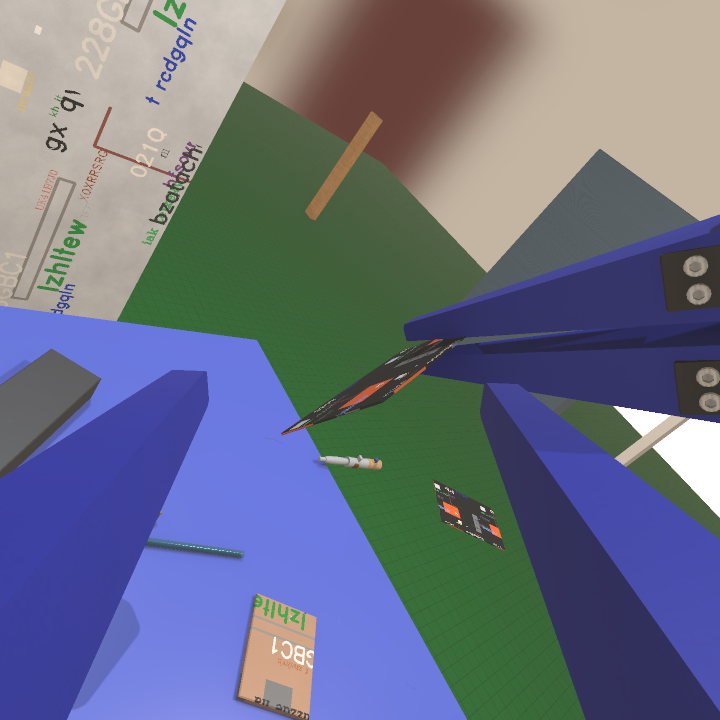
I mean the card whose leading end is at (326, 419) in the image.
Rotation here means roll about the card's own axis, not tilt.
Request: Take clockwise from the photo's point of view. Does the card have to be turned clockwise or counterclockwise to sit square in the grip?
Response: clockwise
